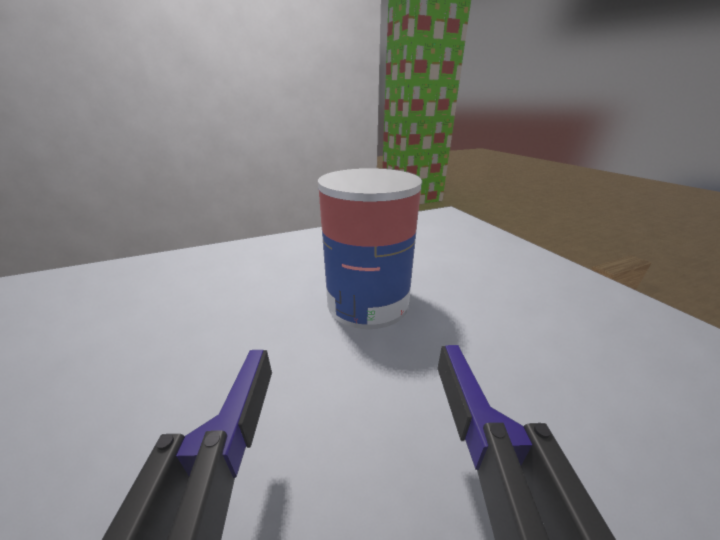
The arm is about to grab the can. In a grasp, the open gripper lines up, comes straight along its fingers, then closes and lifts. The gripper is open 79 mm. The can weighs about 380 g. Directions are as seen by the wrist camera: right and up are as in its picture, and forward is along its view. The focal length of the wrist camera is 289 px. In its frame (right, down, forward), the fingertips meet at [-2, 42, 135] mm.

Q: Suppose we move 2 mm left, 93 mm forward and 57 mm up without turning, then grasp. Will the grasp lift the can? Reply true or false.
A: false

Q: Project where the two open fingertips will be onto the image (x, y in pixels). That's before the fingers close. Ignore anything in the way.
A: [304, 251] and [404, 249]

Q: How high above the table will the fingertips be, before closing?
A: 57 mm

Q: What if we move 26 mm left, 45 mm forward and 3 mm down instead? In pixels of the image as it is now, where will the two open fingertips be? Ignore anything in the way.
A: [251, 343] and [378, 340]

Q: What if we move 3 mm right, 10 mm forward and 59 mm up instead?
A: [281, 237] and [438, 235]

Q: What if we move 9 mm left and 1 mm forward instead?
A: [252, 360] and [420, 356]

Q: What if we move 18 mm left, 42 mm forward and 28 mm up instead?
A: [261, 292] and [391, 290]
